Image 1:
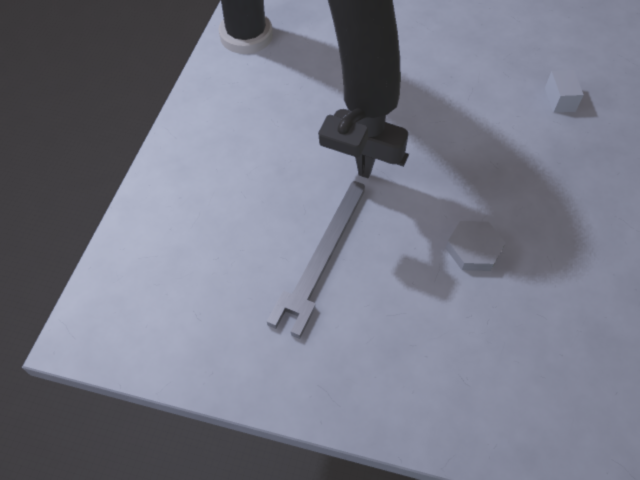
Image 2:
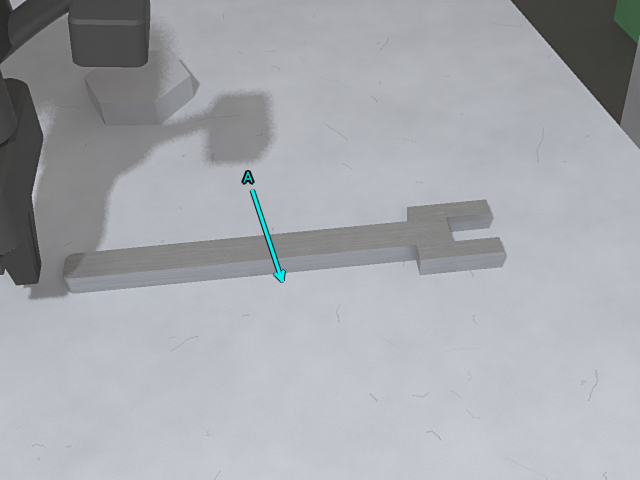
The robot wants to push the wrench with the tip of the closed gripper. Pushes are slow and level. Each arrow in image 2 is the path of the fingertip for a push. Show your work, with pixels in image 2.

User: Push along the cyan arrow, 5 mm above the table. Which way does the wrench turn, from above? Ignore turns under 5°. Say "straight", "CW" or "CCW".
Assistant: Center of mass: (302, 251)
Path: (252, 190) to (281, 280)
Looking along the push, its line passes 16 mm right of the center of mass.
Pushing on the right turns it counterclockwise.
Answer: CCW
